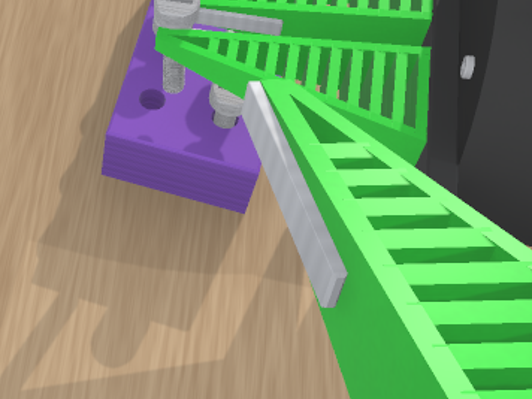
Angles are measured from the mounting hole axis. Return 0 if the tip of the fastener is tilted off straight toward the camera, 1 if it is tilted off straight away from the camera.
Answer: 0

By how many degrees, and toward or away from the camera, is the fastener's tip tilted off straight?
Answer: 3 degrees, toward the camera.

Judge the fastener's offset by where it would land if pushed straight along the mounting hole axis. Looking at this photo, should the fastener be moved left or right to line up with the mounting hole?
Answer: It should be moved left.

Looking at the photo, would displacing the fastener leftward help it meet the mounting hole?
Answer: Yes

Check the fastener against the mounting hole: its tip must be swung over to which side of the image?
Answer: Left
